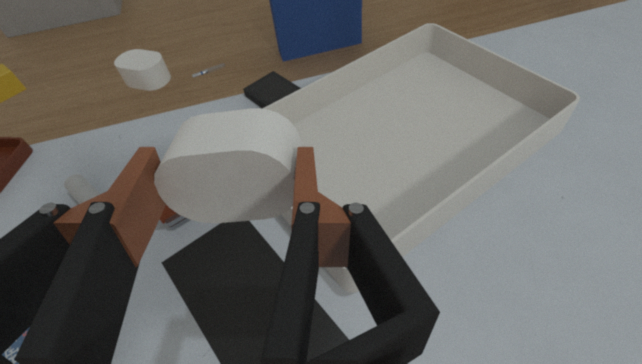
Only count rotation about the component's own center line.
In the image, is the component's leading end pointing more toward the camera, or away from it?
Away

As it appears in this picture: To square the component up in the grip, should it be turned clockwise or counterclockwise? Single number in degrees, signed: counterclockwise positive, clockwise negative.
-8.7
